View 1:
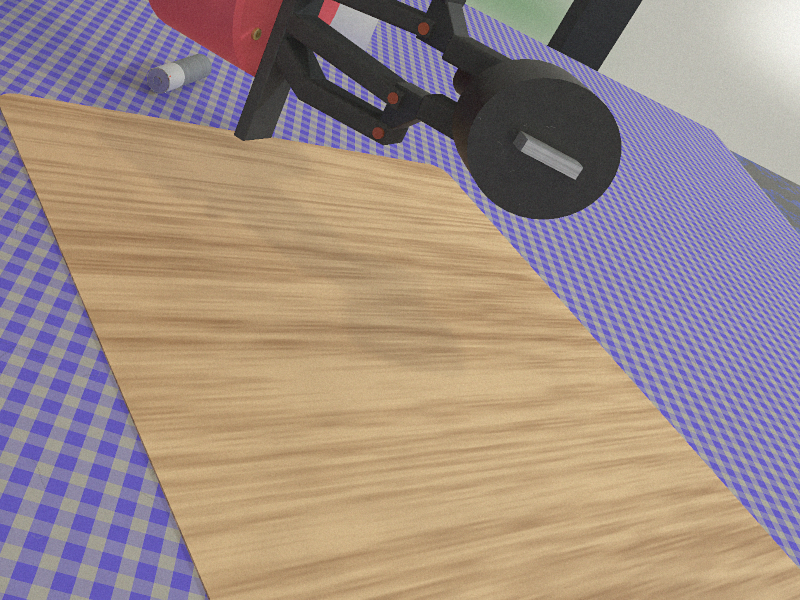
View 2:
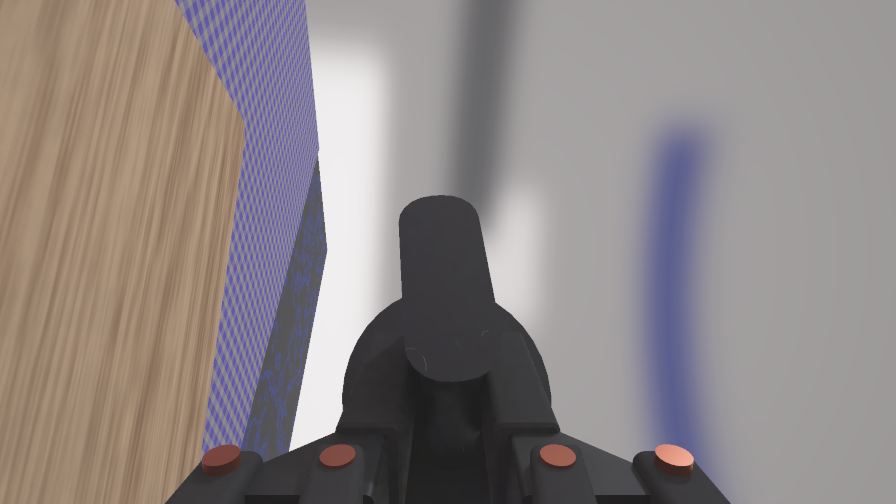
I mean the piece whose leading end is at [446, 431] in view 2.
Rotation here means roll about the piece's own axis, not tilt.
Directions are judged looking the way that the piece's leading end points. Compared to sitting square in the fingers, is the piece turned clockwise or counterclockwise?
Counterclockwise
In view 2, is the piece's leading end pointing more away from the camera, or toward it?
Away
